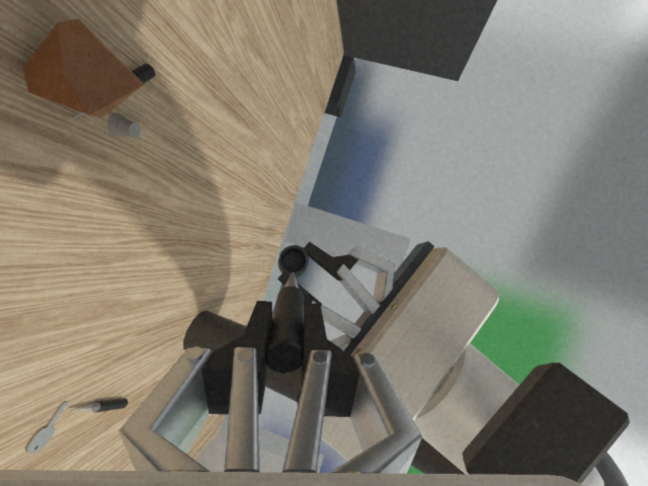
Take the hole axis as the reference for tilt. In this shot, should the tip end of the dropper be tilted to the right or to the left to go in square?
It should be tilted to the left.
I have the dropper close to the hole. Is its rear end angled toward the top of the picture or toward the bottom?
Bottom
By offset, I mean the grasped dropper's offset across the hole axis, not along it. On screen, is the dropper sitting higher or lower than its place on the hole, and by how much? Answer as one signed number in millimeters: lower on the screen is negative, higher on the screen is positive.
-8.7 mm
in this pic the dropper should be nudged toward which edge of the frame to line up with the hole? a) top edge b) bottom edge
a
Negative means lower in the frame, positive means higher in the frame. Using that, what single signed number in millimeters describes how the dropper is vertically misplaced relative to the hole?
-8.7 mm
